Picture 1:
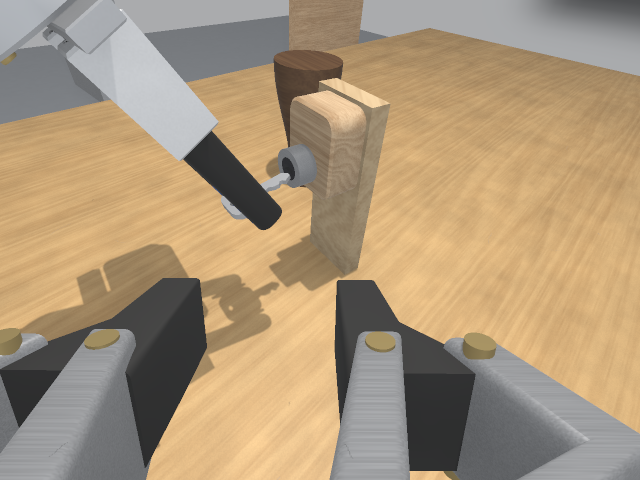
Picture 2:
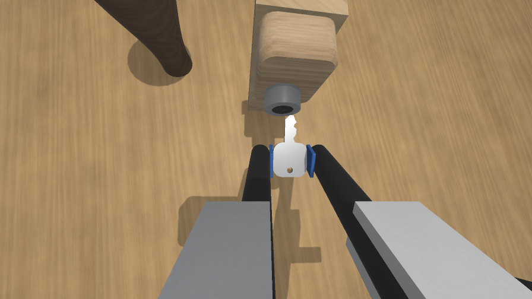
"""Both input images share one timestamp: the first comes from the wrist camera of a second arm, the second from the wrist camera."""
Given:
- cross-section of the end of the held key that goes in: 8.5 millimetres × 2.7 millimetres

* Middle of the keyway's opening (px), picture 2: (282, 109)

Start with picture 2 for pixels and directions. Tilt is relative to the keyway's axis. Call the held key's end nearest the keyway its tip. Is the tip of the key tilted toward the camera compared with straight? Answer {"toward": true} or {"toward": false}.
{"toward": true}
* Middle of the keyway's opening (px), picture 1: (288, 168)
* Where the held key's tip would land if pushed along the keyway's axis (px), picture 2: (291, 110)
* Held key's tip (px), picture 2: (291, 115)
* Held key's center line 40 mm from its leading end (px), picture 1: (230, 207)
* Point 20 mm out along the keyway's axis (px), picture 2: (282, 138)

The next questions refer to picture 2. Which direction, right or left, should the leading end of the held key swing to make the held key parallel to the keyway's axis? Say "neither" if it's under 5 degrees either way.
neither
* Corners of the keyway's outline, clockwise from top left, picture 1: (284, 163), (292, 169), (292, 174), (284, 167)

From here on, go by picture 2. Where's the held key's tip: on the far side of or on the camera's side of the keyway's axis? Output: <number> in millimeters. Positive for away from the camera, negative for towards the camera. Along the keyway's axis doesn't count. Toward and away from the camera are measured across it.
2.0

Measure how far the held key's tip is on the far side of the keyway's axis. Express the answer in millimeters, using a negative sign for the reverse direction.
2.0
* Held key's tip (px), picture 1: (289, 175)
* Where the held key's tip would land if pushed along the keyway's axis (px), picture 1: (294, 174)
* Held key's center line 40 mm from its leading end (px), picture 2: (289, 173)
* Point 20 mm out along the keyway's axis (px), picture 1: (259, 178)
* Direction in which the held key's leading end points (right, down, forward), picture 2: [0.03, -1.00, -0.04]

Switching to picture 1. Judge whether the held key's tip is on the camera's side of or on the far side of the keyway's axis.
Camera's side

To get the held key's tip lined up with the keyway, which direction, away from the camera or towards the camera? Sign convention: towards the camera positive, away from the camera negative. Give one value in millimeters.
-4.7
